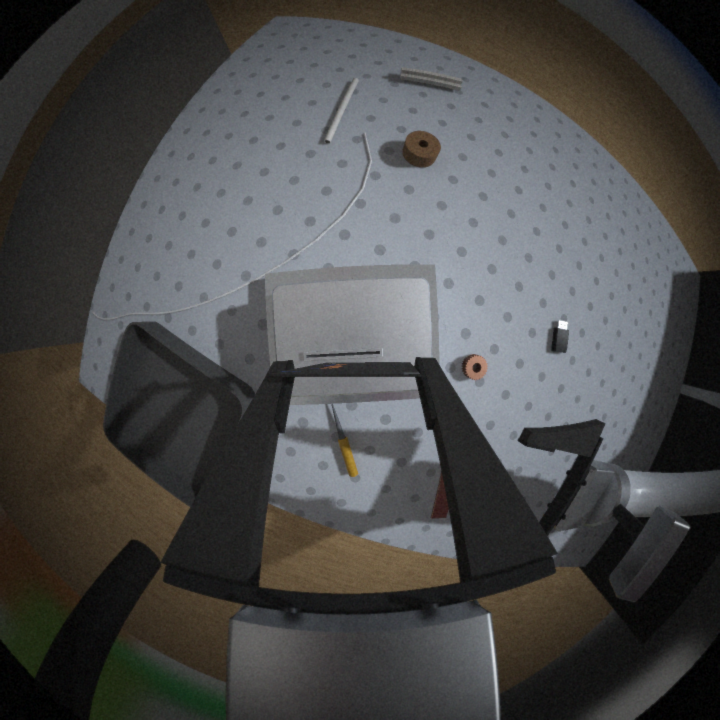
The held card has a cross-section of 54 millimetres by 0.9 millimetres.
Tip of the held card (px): (367, 362)
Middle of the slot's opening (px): (342, 354)
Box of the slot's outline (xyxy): [306, 351, 379, 357]
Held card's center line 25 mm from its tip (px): (362, 365)
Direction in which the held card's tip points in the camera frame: [0.14, -0.04, 0.99]
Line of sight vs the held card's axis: 7 deg
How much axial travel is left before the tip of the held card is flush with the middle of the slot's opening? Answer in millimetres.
Can't tell exactly when looking along the axis: roughly 23 to 45 mm. A look from the side would help.
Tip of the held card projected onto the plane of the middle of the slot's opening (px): (365, 357)
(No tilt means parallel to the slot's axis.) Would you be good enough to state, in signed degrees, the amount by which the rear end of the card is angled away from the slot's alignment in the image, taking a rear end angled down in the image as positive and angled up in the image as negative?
-5°
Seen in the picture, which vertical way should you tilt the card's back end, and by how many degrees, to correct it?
Down, 5°
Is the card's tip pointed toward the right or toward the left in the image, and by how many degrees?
Toward the right, 9°
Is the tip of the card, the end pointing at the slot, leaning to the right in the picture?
Yes
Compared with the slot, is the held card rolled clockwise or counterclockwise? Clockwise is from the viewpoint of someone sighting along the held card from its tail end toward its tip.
Clockwise
